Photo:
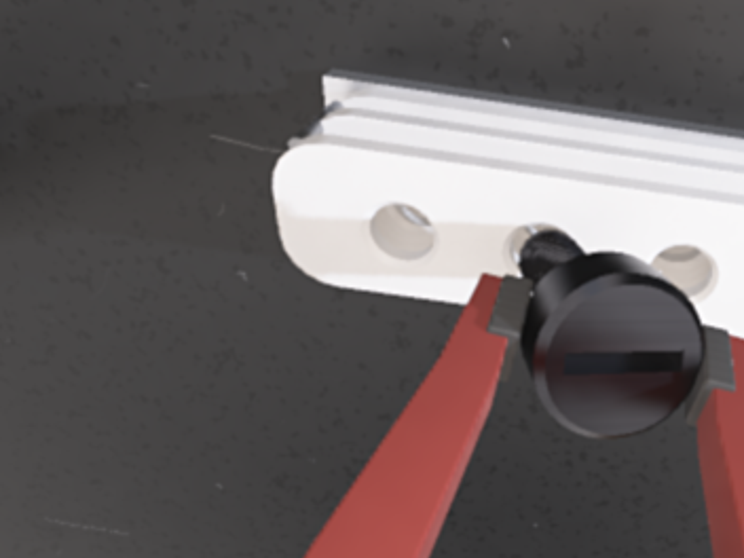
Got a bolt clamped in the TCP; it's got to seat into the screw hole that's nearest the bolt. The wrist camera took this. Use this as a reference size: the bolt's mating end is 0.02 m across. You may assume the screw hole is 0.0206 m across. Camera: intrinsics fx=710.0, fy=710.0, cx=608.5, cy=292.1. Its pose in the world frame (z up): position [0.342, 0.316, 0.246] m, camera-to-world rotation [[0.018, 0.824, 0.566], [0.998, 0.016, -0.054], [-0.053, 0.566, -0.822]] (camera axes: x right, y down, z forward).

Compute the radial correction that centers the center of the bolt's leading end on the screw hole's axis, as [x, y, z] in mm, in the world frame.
[2.4, -3.4, 0.0]
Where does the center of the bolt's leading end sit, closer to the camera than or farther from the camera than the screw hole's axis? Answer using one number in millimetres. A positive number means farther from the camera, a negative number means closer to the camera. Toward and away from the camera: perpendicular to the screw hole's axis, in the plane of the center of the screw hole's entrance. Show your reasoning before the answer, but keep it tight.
Tip at (549, 259), screw hole at (541, 256)
Gap along the axis ≈ 5.6 mm
Pushed straight in, it lands at (551, 249)
Its miss has a component of 8.6 px closer to the camera
Scale that way ≈ 2.69 px/mm
Offset = 8.6 / 2.69 = 3.2 mm
So: -3.2
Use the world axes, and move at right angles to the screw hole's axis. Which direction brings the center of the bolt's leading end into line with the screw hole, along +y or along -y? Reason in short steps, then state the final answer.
Move right ≈ -2.6 mm, along [0.27, 0.96, 0.00]
Move farther from the camera ≈ 3.2 mm, along [0.96, -0.27, 0.00]
y: -2.6 × 0.96 + 3.2 × -0.27 = -3.4 mm
So: -y
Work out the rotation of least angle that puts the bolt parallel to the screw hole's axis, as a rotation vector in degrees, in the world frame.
[20, 14, 0]
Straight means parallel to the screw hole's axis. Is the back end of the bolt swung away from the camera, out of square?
No
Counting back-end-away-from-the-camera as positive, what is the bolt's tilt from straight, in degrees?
-20 degrees
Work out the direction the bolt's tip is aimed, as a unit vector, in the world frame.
[0.24, -0.33, -0.91]
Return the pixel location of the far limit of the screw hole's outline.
(534, 282)
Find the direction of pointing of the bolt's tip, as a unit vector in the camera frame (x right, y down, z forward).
[-0.28, -0.32, 0.90]
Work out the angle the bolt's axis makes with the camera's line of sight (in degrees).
20 deg
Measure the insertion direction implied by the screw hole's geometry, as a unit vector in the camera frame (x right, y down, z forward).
[0.05, -0.57, 0.82]
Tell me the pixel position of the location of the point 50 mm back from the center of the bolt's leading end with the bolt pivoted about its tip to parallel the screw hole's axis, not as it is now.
(524, 365)
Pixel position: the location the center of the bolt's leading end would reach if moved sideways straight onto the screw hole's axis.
(538, 265)
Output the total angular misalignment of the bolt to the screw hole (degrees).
24 deg
